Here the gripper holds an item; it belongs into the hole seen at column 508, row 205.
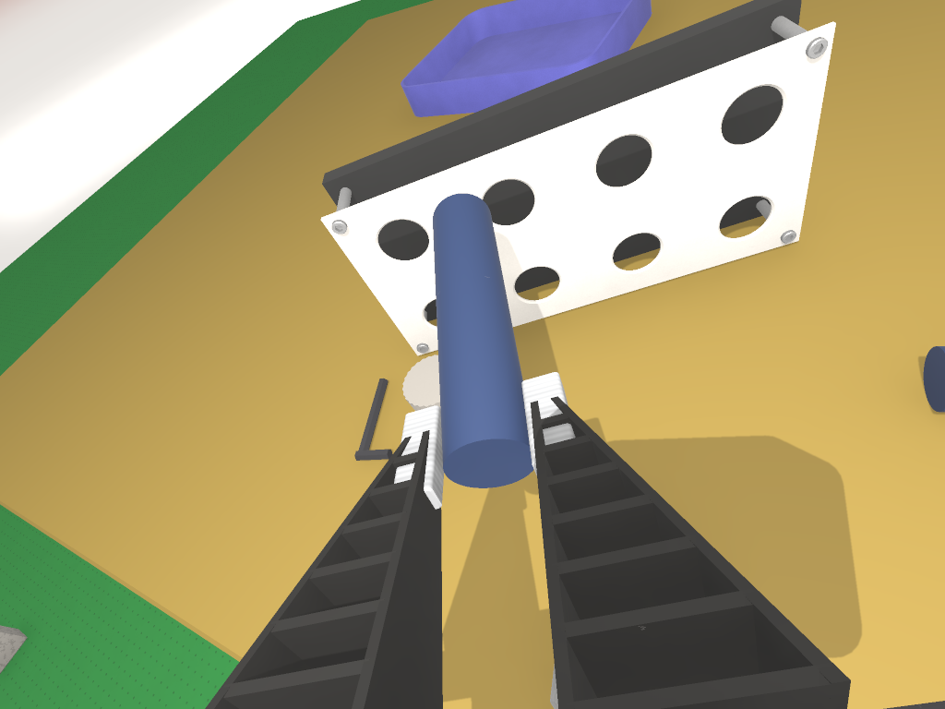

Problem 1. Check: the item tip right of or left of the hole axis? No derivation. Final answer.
Left
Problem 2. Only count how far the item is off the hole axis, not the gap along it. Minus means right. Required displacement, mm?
-19 mm
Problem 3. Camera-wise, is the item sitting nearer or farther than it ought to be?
nearer
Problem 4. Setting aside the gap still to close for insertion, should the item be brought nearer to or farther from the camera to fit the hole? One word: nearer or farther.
farther
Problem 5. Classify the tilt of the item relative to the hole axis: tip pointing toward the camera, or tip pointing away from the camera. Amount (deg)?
Away, 1°
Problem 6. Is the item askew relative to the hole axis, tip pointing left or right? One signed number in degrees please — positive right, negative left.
-1
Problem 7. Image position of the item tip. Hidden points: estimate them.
(462, 219)
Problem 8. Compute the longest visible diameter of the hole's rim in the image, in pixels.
54 px
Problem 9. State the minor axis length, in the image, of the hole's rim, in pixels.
46 px
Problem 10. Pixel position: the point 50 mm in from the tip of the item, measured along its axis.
(472, 310)
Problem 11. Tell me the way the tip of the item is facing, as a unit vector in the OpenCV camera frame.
[-0.08, -0.72, 0.69]
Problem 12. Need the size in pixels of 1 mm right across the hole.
2.4
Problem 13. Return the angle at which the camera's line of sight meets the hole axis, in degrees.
33°
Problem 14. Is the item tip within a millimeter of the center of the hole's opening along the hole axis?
No
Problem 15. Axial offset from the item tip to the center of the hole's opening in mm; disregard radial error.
21 mm
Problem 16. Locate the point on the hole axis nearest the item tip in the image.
(515, 234)
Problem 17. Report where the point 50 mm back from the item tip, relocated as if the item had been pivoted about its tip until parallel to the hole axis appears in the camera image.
(471, 313)
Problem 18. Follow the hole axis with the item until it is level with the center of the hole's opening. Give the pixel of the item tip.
(459, 190)
